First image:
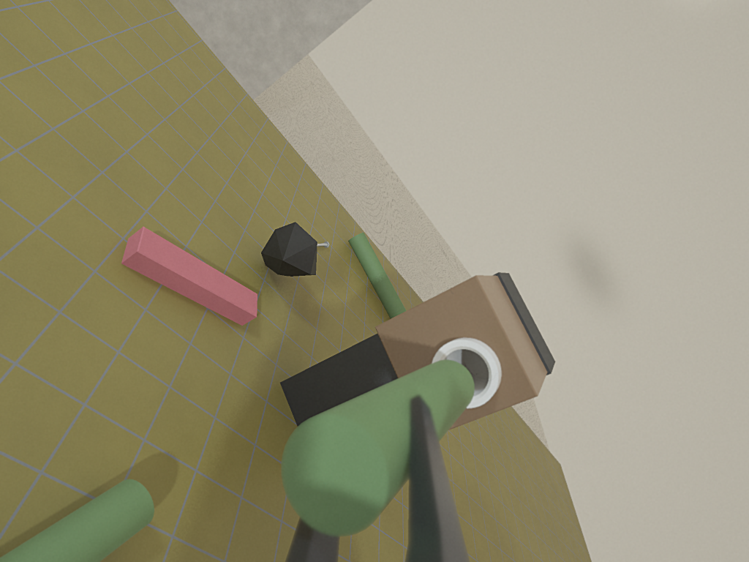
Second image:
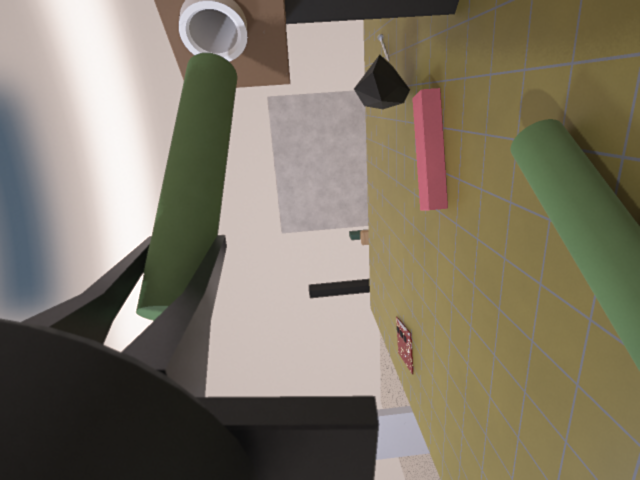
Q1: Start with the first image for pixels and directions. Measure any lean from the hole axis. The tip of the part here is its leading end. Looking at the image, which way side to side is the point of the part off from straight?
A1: Left
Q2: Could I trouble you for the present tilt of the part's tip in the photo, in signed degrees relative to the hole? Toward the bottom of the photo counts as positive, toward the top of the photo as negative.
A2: +4°
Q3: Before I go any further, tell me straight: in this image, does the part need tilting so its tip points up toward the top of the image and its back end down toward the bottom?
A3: Yes
